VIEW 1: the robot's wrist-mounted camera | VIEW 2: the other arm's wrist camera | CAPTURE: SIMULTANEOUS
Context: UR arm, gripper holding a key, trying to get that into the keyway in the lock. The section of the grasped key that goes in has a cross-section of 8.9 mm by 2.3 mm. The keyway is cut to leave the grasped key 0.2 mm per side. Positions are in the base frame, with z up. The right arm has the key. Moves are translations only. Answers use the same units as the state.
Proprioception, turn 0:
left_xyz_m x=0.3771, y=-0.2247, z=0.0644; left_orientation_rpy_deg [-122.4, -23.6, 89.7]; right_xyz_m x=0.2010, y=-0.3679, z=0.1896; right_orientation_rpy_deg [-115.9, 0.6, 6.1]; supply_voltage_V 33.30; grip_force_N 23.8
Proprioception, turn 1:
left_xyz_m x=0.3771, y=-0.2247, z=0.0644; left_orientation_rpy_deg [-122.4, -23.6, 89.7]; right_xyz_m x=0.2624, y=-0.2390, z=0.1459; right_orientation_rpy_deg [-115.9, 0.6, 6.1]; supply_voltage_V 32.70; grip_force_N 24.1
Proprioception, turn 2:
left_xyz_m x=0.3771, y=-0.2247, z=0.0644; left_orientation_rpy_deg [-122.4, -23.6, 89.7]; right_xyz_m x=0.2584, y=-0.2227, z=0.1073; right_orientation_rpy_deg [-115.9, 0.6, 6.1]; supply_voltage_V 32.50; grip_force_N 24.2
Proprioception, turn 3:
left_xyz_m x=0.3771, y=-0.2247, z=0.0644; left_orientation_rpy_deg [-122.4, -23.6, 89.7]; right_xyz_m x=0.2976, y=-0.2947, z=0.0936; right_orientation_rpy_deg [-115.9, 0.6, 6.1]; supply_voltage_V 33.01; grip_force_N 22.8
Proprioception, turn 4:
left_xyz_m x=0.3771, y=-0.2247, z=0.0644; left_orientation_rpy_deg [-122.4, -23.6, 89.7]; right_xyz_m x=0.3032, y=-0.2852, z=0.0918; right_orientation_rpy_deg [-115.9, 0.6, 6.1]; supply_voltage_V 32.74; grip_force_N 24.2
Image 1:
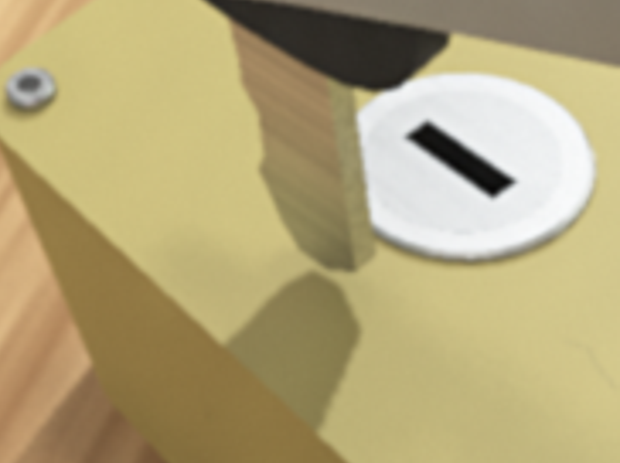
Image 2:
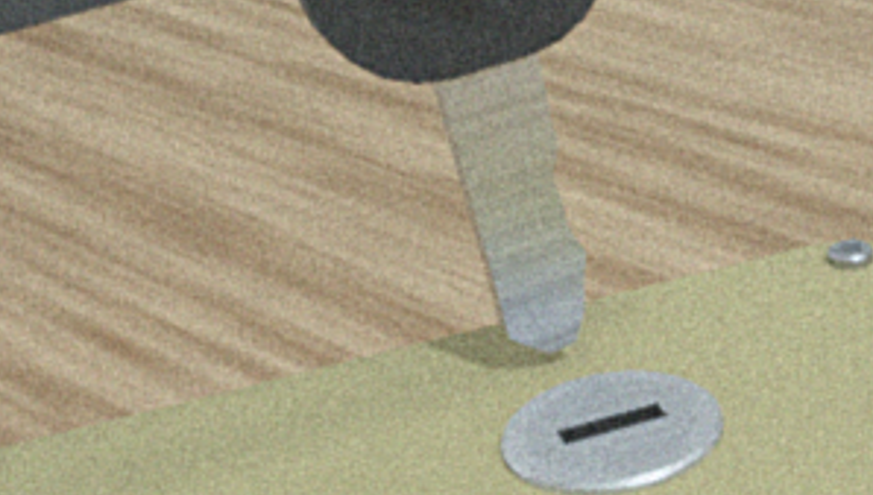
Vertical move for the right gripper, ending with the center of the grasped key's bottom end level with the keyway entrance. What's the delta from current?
x=0.0000, y=0.0000, z=-0.0012
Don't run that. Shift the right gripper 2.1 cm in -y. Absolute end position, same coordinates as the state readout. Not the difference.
x=0.3032, y=-0.3062, z=0.0918
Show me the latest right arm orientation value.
[-115.9, 0.6, 6.1]
